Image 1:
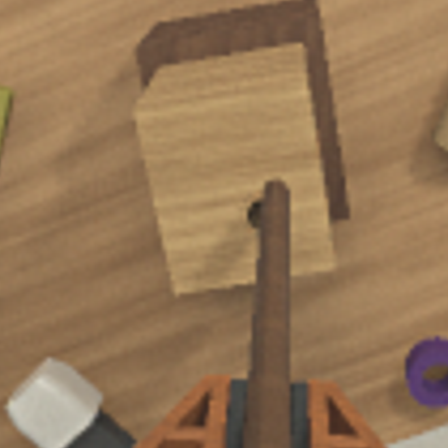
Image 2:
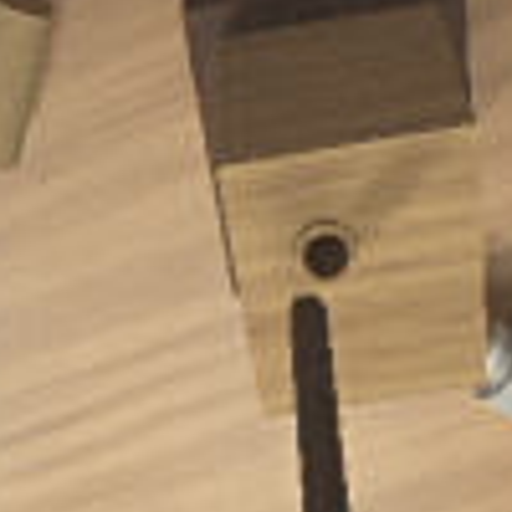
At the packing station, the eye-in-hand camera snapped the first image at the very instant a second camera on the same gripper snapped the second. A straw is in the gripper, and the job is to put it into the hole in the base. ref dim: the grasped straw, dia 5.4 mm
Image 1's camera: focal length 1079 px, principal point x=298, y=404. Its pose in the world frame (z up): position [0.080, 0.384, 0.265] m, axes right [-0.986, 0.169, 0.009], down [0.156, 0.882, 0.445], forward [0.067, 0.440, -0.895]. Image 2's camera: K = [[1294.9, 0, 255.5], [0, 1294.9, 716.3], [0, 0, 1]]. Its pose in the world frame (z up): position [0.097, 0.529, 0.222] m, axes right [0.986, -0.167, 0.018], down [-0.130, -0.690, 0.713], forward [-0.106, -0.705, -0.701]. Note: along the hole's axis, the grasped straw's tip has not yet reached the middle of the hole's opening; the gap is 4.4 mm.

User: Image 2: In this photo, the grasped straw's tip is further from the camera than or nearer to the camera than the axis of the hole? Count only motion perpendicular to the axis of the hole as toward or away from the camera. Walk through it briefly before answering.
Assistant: Image 2: tip at x=307, y=311, hole at x=326, y=256
Image 1: tip at x=275, y=192, hole at x=263, y=215
Let g be the gap along the axis, d the offset away from image 2's camera, and s the offset to the right in image 2
s ≈ -3.4 mm
In image 2 it looks 6.8 mm out along the axis: 0.44 g + 0.9 d + 0.02 s = 6.8
In image 1 it looks -4.6 mm out along the axis: 0.29 g - 0.94 d + 0.21 s = -4.6
Solving: g = 4.4 mm, d = 5.5 mm
Answer: further
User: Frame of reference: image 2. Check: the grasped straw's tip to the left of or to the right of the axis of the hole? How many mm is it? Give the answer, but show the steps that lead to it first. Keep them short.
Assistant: Tip at x=307, y=311, hole at x=326, y=256
Gap along the axis ≈ 4.4 mm
Pushed straight in, it lands at x=306, y=296
Its miss has a component of 24.2 px to the left
Scale that way ≈ 7.21 px/mm
Offset = 24.2 / 7.21 = 3.4 mm
Answer: left, 3.4 mm
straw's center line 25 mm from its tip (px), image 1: x=274, y=231
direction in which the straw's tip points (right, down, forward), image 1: [-0.01, -0.45, 0.90]
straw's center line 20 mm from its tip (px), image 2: x=314, y=389
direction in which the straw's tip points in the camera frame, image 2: [-0.02, -0.71, 0.70]
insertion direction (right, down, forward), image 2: [-0.02, -0.71, 0.70]
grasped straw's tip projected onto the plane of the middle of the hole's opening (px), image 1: x=276, y=186
